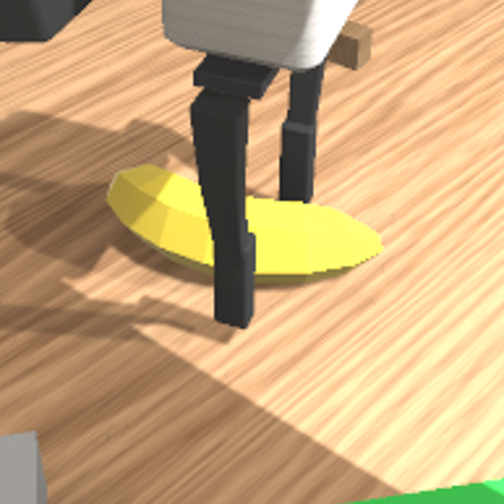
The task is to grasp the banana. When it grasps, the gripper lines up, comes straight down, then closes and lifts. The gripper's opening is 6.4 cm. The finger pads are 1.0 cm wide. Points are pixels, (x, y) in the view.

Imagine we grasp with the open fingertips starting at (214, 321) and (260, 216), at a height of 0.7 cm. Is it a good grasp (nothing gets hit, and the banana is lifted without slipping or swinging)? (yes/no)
yes
